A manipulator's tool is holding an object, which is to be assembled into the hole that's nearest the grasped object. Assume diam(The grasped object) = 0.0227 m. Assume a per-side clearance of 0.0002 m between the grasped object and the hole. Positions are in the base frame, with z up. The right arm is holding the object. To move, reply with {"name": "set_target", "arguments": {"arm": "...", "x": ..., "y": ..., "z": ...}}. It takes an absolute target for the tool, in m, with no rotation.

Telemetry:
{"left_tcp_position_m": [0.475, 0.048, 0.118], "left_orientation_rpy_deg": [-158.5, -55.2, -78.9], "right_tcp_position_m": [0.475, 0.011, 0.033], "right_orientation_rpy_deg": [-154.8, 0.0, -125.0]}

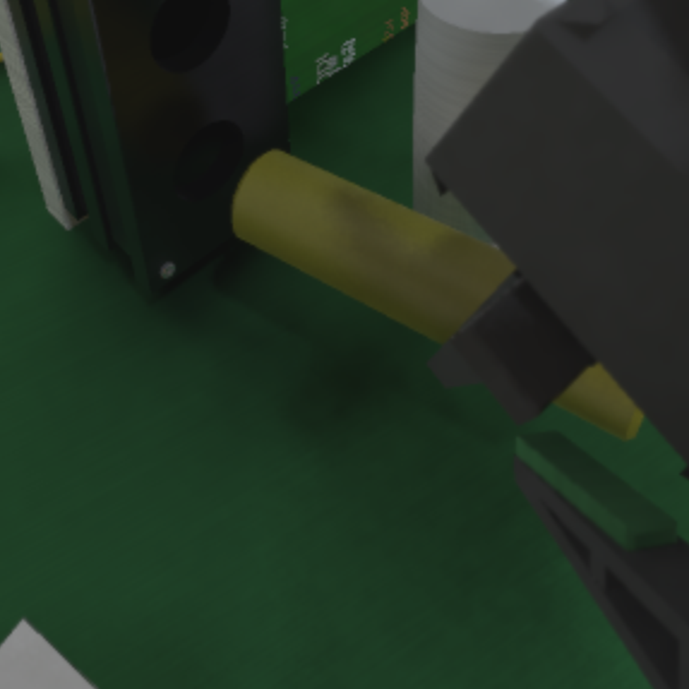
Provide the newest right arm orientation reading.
[-154.8, 0.0, -125.0]
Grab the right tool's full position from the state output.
[0.475, 0.011, 0.033]
